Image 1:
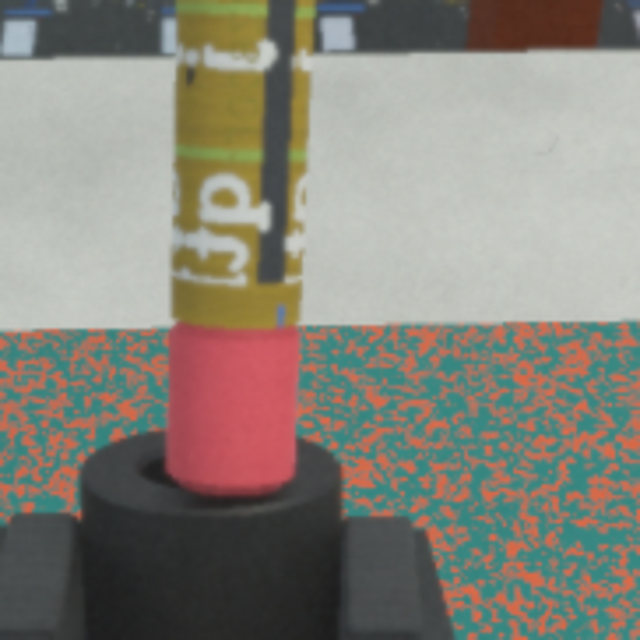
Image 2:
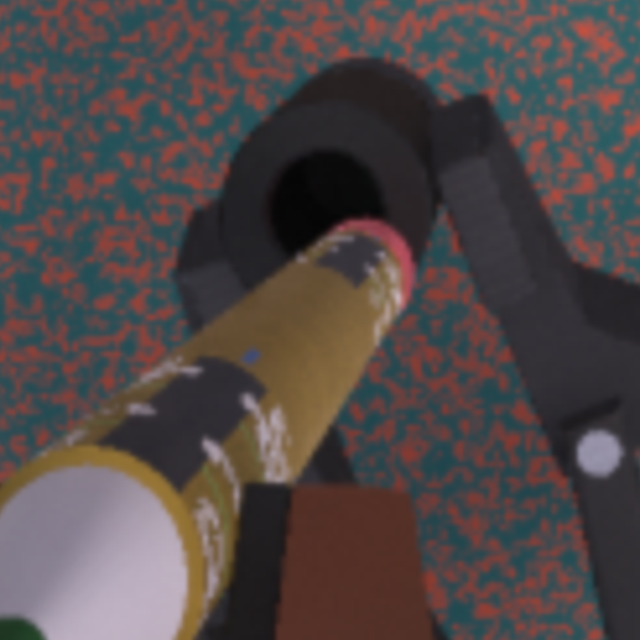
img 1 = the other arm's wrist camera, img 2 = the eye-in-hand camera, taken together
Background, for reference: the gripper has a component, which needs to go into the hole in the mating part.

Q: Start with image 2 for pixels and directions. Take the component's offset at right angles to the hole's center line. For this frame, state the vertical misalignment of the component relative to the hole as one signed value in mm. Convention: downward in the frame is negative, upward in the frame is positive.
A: -5.5 mm
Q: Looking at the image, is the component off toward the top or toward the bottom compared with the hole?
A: It's off toward the bottom of the image.
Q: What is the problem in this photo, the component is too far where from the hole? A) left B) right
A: B
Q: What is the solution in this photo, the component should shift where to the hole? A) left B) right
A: A
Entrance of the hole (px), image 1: (211, 464)
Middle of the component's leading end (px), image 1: (229, 482)
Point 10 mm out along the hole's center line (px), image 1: (209, 346)
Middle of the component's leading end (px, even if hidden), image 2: (364, 272)
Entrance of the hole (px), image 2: (325, 211)
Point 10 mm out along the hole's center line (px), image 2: (312, 231)
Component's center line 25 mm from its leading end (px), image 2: (336, 303)
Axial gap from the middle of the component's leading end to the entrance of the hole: 0.8 mm
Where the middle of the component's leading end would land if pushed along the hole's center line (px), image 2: (365, 270)
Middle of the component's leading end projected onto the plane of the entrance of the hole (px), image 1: (230, 492)
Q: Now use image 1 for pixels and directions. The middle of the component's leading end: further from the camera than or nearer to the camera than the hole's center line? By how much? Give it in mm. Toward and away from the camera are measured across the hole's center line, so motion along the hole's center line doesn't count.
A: 6.7 mm nearer
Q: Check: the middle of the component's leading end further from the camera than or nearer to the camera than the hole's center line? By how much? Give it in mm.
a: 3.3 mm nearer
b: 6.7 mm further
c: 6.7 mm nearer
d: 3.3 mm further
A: c
